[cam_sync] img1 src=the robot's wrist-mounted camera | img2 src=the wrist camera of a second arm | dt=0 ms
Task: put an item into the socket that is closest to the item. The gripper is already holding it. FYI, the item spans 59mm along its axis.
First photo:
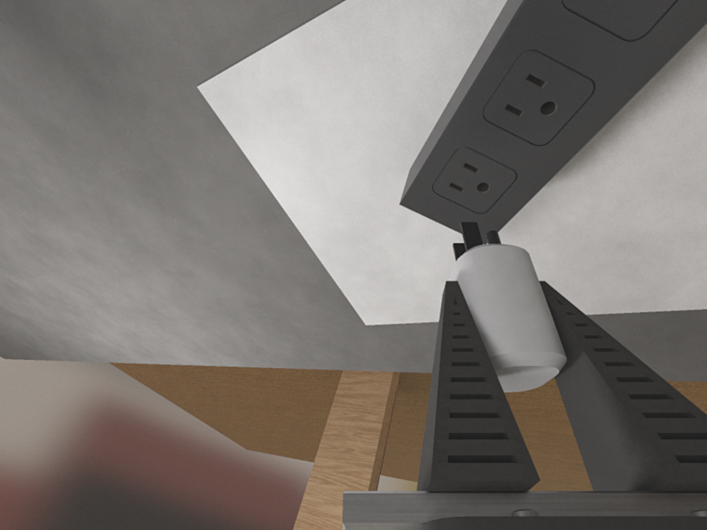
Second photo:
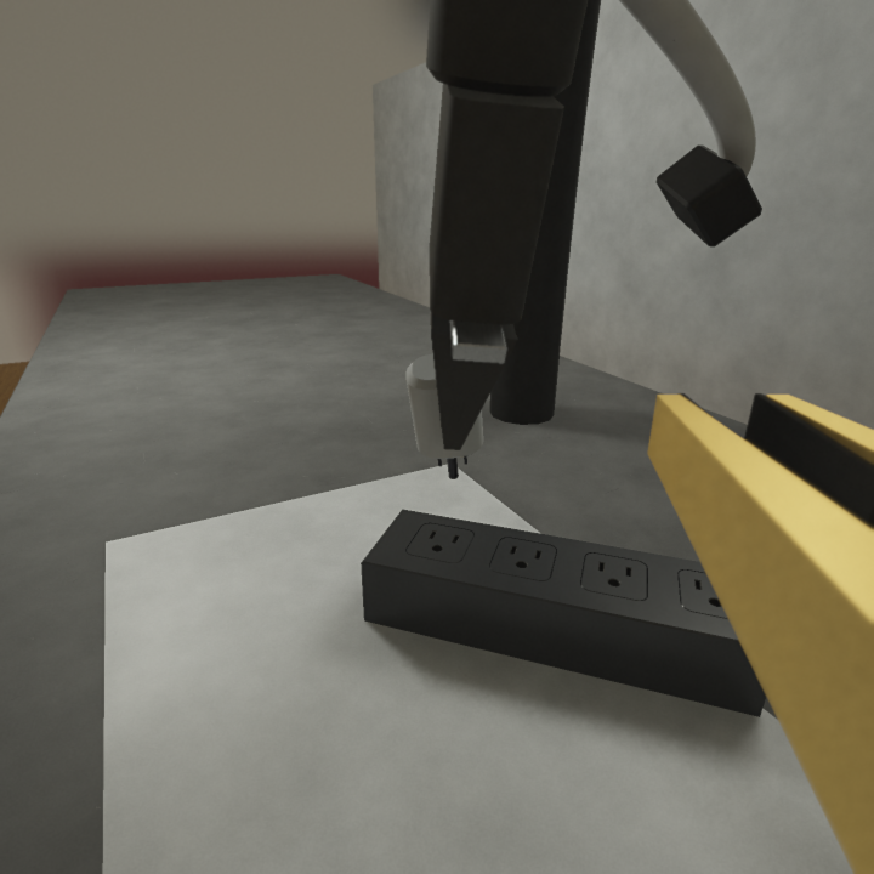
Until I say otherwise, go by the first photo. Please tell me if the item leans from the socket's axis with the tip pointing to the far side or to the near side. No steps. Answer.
Near side
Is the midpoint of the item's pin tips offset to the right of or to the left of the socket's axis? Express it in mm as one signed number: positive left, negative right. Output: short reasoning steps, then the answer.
Tip at [476, 233], socket at [472, 182]
Gap along the axis ≈ 43.6 mm
Pushed straight in, it lands at [480, 173]
Its miss has a component of 7.3 px right
Scale that way ≈ 2.17 px/mm
Offset = 7.3 / 2.17 = 3.4 mm
=> -3.4
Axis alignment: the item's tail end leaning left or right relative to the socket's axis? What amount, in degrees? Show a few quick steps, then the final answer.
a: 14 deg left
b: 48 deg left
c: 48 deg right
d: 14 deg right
Tip at [476, 233]
50 mm back along its center line: [508, 352]
If it were straight, that would be at [470, 339]
The difference has a component of 40.9 px right
At about 3.42 px/mm, that's 40.9 / 3.42 = 12.0 mm
Its tail end leans asin(12.0 / 50) = 14° that way, so its tip points left
=> d
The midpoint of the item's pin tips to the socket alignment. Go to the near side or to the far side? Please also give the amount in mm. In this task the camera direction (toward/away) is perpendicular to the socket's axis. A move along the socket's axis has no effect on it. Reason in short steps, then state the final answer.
The first photo: tip at [476, 233], socket at [472, 182]
The second photo: tip at [453, 468], socket at [440, 541]
Let g be the gap along the axis, d the offset away from the first photo's camera, and s the offset to the right in the first photo
s ≈ 3.4 mm
In the first photo it looks 19.8 mm out along the axis: 0.55 g + 0.83 d - 0.01 s = 19.8
In the second photo it looks 35.2 mm out along the axis: 0.83 g - 0.12 d - 0.54 s = 35.2
Solving: g = 43.9 mm, d = -5.2 mm
=> Far side, 5.2 mm
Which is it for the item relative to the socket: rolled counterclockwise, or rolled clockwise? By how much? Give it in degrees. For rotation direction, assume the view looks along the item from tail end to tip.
Counterclockwise, 19 deg
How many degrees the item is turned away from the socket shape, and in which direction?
19° counterclockwise
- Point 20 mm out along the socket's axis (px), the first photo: [470, 207]
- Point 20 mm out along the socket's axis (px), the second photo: [441, 508]
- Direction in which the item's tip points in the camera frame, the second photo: [0.10, 0.78, 0.62]
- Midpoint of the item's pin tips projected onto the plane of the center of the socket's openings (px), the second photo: [452, 544]
